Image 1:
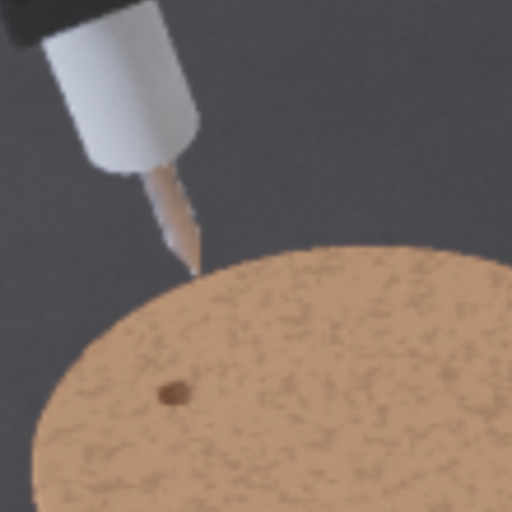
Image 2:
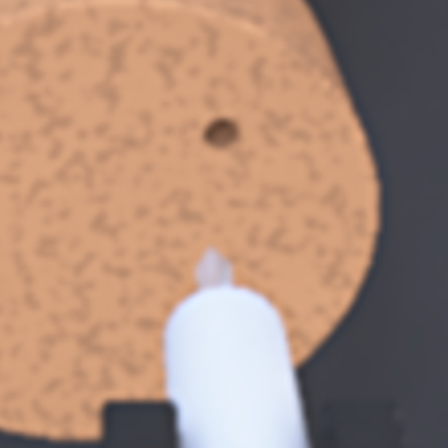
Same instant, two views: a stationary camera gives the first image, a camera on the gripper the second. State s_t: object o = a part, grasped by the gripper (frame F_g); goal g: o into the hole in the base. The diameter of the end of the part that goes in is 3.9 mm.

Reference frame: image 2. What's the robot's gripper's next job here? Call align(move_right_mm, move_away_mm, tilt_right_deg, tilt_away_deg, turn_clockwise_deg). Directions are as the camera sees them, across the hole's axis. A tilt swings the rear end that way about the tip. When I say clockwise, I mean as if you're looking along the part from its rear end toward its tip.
align(4.8, -2.4, 2, 13, 0)
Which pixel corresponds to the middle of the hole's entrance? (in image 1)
[176, 393]
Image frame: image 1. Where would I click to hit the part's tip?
[198, 274]
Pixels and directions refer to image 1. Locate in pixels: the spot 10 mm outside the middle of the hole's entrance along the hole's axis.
[167, 328]
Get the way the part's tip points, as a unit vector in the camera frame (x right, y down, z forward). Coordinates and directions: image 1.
[0.19, 0.71, 0.68]
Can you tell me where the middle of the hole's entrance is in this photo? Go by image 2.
[221, 133]
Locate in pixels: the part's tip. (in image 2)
[210, 248]
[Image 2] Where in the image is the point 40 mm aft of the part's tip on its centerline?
[236, 424]
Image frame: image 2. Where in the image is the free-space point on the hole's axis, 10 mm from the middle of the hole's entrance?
[233, 177]
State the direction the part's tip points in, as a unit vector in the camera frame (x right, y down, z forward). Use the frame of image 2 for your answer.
[0.00, -0.58, 0.81]
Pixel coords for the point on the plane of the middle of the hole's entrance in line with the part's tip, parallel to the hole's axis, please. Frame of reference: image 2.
[189, 157]
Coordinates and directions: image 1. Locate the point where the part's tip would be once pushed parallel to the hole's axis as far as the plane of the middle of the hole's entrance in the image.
[213, 406]
